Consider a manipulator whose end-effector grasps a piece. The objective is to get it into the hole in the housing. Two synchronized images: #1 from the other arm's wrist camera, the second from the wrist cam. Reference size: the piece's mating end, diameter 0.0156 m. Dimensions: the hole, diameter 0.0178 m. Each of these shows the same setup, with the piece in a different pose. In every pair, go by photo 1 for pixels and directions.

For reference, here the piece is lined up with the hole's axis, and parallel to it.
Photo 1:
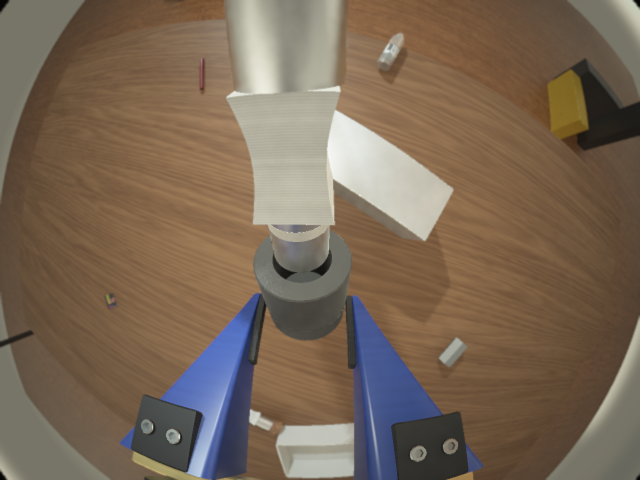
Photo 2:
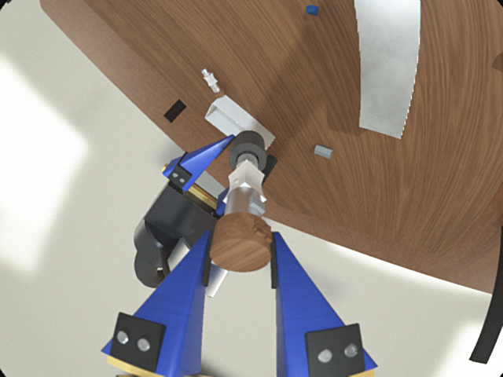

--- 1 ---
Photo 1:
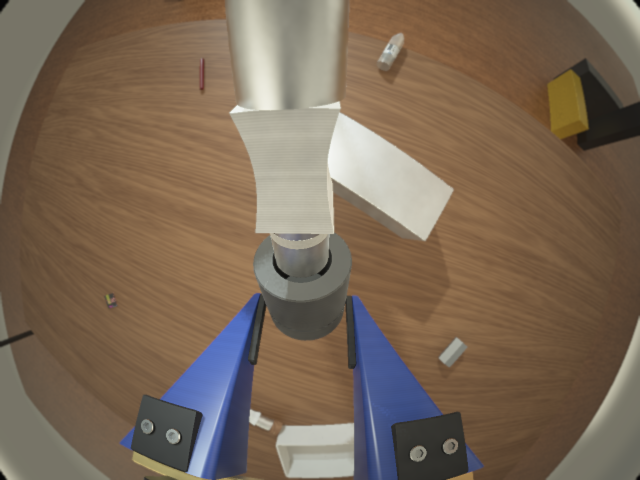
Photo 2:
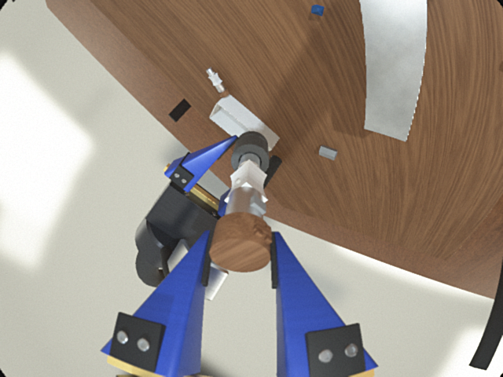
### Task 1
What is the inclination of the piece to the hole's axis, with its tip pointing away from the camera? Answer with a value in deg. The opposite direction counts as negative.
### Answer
0

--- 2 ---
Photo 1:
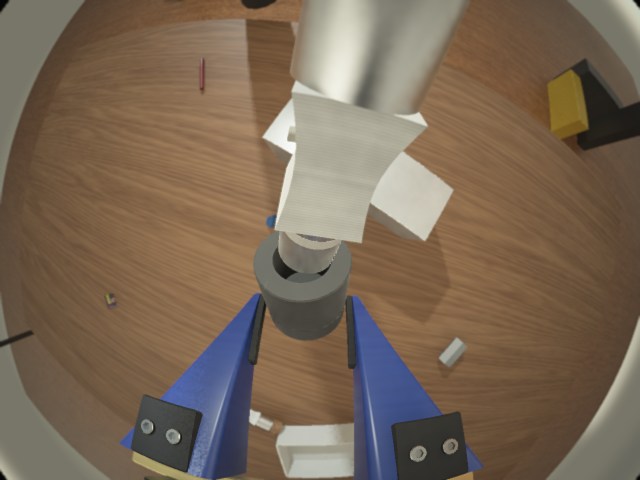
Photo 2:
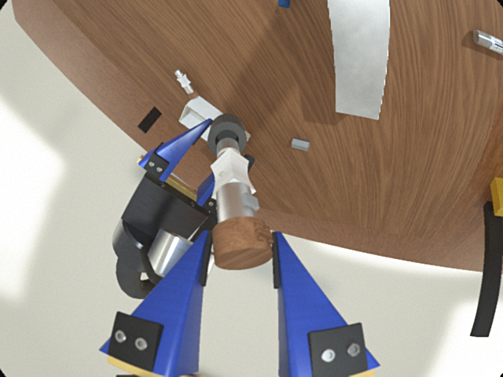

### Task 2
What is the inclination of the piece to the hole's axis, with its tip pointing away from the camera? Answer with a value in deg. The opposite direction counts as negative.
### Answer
9

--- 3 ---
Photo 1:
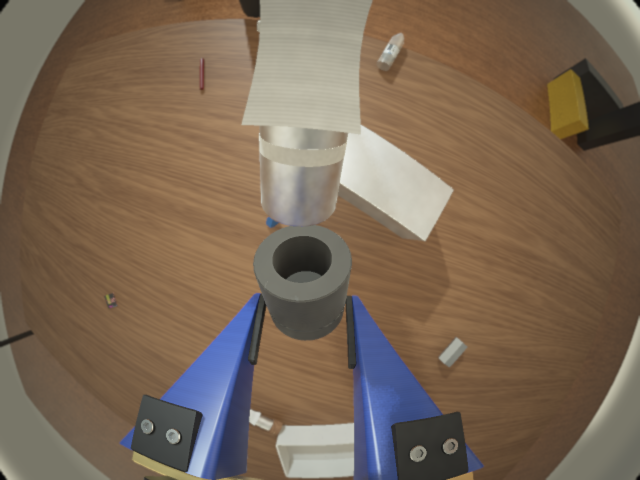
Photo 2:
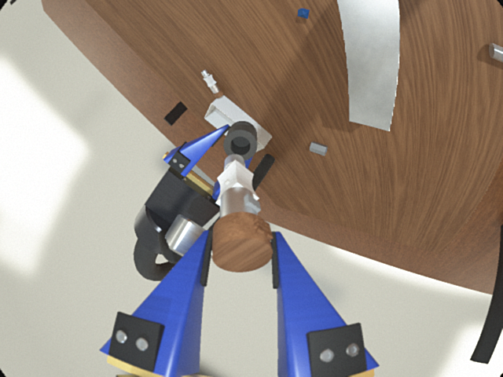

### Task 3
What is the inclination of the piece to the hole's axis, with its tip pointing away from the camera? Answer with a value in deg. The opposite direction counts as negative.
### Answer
-4

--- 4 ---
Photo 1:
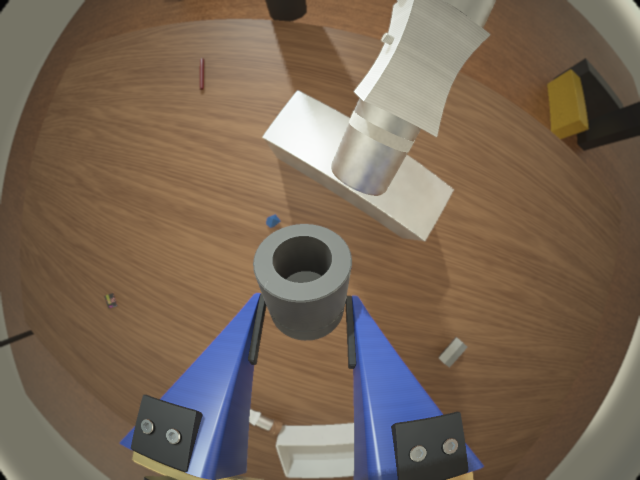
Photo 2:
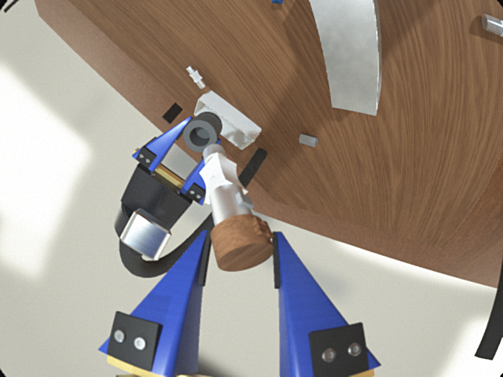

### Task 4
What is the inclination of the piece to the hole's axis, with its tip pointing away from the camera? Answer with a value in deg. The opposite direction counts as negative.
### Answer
-7

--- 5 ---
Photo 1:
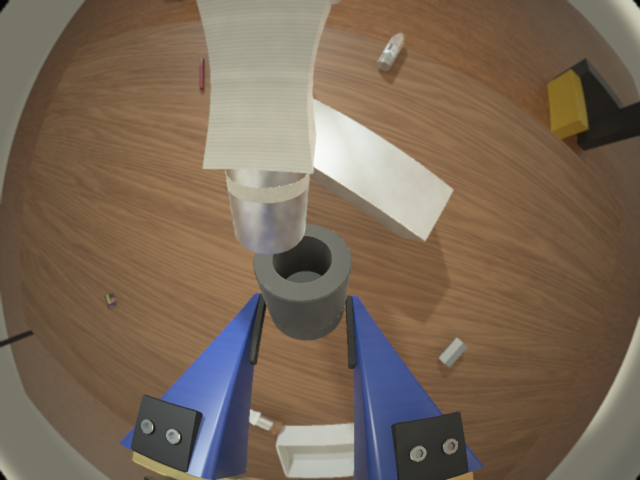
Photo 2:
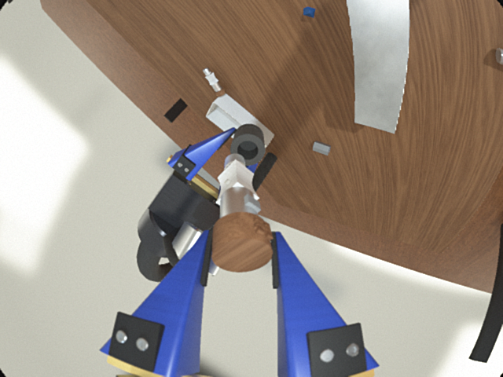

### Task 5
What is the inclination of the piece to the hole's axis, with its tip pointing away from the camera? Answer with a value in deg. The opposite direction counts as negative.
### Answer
-4
